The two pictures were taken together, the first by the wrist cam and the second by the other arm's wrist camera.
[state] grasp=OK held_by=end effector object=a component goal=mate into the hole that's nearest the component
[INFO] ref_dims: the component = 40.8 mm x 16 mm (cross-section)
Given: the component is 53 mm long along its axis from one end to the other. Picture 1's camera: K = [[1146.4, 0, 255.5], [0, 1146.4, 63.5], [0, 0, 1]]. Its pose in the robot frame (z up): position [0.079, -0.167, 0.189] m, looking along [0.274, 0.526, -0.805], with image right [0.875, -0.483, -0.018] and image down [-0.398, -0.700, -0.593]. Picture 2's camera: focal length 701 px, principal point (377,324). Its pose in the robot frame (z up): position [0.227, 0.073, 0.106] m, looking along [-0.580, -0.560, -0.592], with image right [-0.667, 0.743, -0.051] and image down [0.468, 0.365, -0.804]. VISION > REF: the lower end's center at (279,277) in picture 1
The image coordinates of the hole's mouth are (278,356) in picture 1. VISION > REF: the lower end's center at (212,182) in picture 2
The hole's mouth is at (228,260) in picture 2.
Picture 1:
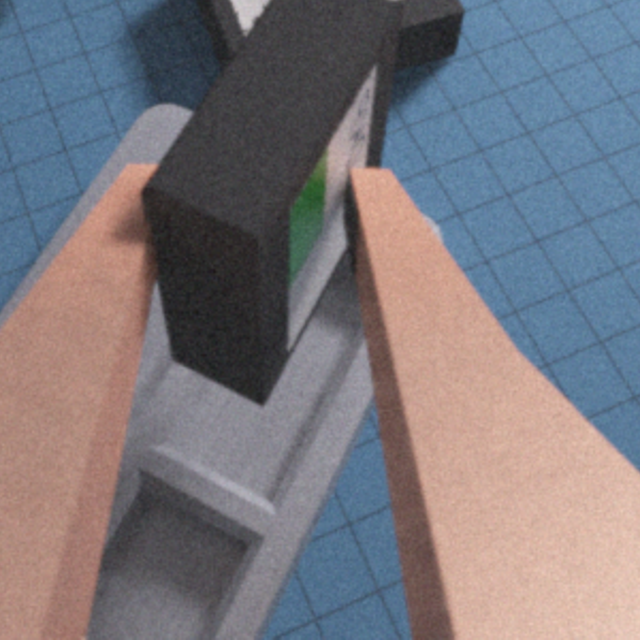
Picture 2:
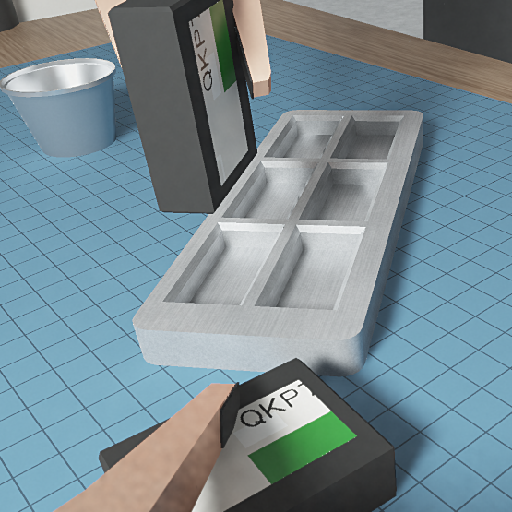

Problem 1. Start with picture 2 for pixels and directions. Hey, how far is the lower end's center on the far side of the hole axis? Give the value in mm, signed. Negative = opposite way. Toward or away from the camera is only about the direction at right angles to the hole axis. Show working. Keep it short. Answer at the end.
Picture 2: lower end at (212,182), hole at (228,260)
Picture 1: lower end at (279,277), hole at (278,356)
Let g be the gap along the axis, d the offset away from picture 2's camera, and s the offset to the right in picture 2
s ≈ 0.0 mm
In picture 2 it looks 23.4 mm out along the axis: 0.87 g + 0.49 d = 23.4
In picture 1 it looks 12.3 mm out along the axis: 0.38 g - 0.93 d + 0.05 s = 12.3
Solving: g = 27.9 mm, d = -1.8 mm
=> -1.8

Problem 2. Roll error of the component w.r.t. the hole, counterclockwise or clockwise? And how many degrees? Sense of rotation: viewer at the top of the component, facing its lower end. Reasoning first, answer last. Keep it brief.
Across its lower end, its midline runs from (190,182) to (235,183)
Matched to the hole, that would run from (190,182) to (235,183)
So it's rolled about 0°
=> 0 deg

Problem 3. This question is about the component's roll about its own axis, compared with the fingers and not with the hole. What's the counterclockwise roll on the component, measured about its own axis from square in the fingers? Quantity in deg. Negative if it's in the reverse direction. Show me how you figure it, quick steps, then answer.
Across its lower end, its midline runs from (190,182) to (235,183)
Square in the fingers, that would run from (188,186) to (236,178)
So it's rolled about 27° clockwise
=> -27
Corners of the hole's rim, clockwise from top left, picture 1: (285,231), (384,277), (271,499), (163,441)
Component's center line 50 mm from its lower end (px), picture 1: (278,101)
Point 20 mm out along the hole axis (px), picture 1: (278,309)
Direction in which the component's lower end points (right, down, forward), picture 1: [0.02, 0.59, 0.80]
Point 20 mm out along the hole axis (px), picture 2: (217,204)
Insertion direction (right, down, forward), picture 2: [0.05, 0.80, 0.59]
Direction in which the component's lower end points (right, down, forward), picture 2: [0.05, 0.80, 0.59]
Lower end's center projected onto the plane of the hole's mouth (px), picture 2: (229,263)
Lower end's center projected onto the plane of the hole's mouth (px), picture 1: (279,346)

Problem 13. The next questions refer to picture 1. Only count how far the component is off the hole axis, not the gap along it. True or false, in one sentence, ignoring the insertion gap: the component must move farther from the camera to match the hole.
False, it must not move farther from the camera.

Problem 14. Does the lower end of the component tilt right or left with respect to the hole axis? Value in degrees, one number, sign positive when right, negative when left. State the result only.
0
